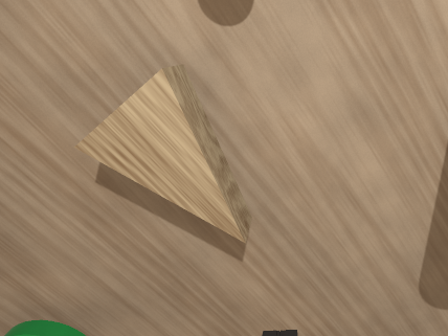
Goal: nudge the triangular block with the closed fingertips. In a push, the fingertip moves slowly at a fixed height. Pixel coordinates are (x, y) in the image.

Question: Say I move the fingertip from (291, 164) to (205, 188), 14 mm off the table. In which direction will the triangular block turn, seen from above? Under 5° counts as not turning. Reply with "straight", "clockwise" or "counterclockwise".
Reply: clockwise

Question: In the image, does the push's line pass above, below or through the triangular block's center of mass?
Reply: Below it

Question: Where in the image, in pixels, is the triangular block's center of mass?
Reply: (174, 150)

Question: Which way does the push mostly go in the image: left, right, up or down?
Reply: left
